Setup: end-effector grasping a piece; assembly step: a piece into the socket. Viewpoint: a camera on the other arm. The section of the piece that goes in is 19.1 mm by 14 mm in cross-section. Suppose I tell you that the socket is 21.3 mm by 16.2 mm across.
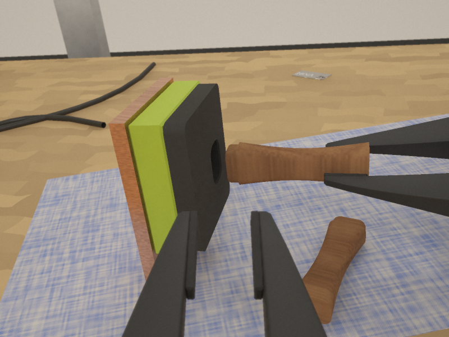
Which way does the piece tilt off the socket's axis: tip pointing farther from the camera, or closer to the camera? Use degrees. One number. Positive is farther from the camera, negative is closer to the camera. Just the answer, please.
+0.2
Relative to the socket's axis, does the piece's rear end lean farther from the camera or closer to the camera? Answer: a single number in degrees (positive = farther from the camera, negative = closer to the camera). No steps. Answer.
-0.2
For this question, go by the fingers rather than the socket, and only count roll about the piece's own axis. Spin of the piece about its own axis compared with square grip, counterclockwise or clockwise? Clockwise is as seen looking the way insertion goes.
clockwise
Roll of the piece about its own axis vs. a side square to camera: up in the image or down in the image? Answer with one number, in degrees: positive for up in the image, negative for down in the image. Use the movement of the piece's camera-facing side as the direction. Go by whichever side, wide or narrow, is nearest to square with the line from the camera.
-27.8
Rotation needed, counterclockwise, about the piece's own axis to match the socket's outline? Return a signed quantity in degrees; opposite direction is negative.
0.0
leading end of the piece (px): (229, 163)
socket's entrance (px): (216, 161)
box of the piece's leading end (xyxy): [225, 145, 232, 181]
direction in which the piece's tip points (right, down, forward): [-0.97, -0.02, 0.25]
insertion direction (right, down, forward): [-0.97, -0.02, 0.25]
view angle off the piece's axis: 75.9°
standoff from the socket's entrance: 6.9 mm
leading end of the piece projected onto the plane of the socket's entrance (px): (216, 163)
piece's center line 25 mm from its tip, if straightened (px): (275, 163)
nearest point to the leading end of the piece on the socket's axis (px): (228, 162)
